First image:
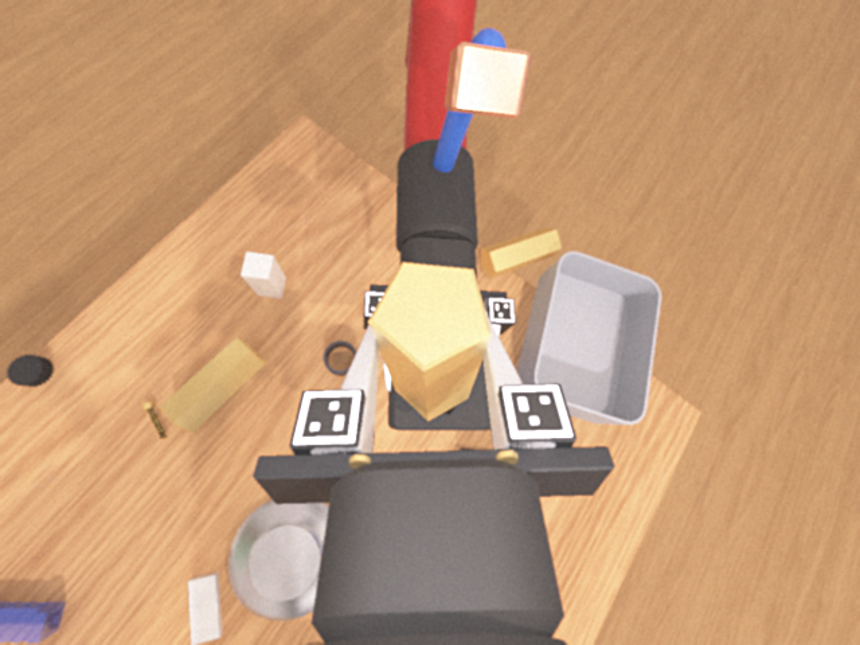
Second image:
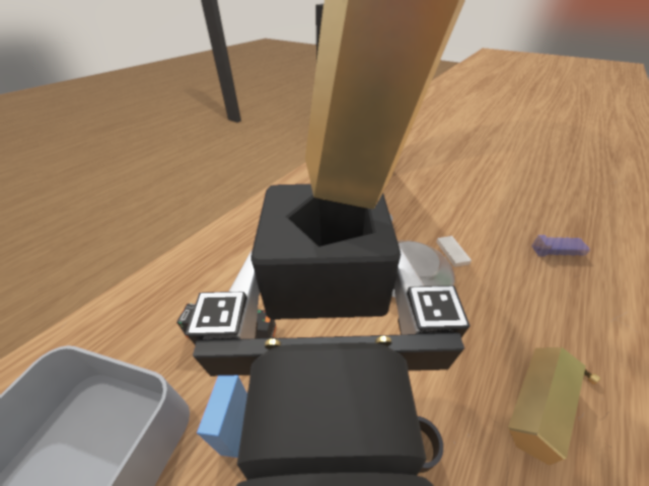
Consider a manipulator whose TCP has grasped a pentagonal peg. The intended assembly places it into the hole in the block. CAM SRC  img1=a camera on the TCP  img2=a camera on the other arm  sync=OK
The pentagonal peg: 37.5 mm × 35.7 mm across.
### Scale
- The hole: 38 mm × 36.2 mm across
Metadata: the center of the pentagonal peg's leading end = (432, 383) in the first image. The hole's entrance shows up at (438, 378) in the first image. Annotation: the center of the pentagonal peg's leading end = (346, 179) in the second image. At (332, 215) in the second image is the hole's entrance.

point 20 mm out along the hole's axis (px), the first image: (445, 374)
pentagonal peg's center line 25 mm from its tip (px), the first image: (432, 369)
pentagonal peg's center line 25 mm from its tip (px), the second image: (361, 123)
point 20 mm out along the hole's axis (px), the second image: (332, 175)
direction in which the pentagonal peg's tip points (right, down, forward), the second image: [-0.15, 0.61, 0.78]
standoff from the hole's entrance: 15.6 mm
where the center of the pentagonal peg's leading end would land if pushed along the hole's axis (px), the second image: (345, 209)
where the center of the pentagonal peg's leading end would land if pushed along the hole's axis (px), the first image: (428, 385)
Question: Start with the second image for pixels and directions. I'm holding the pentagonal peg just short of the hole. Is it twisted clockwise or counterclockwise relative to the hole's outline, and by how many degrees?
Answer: Clockwise, 25.6 degrees.
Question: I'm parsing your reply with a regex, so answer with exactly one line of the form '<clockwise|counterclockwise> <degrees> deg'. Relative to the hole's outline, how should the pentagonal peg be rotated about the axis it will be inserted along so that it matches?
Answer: counterclockwise 25.6 deg
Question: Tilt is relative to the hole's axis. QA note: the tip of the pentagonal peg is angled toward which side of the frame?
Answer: Left
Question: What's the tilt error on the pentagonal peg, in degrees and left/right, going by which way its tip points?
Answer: 10.5° left
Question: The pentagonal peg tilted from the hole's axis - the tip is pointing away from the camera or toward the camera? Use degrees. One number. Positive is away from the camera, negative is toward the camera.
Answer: +8.4
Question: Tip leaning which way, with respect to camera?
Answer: Away from the camera.
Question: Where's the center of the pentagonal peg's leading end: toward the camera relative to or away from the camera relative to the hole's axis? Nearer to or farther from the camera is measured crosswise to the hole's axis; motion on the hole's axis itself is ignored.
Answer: away
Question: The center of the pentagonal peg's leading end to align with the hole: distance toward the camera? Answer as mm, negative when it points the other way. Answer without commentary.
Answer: +4.5
